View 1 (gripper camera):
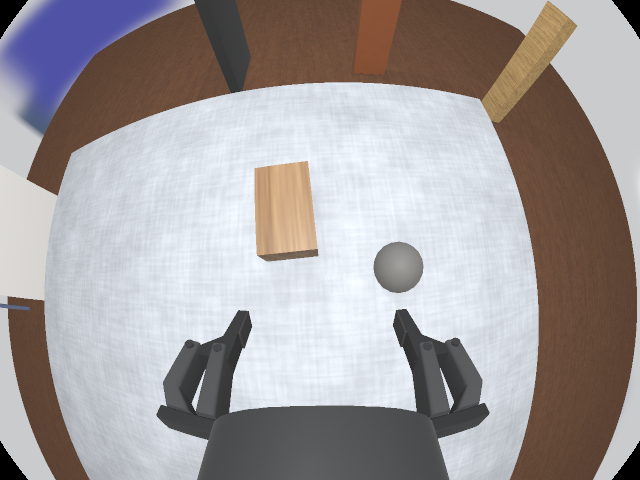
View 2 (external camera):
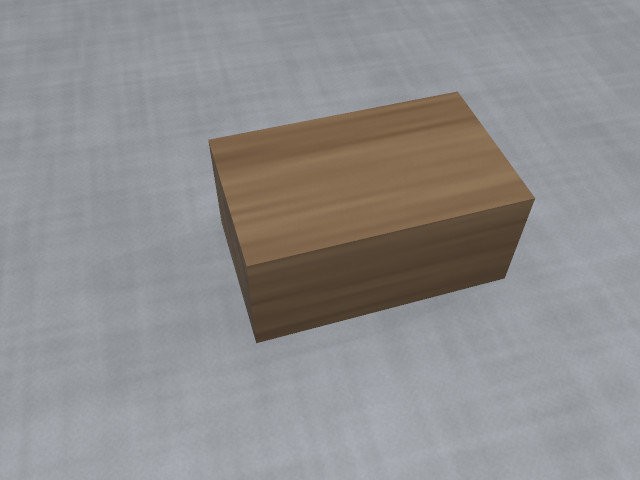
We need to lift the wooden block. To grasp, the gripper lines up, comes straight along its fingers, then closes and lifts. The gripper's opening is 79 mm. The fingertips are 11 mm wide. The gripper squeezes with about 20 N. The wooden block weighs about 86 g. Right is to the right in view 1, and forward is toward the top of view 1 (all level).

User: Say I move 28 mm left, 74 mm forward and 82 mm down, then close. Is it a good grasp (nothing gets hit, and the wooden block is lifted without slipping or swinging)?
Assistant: Yes
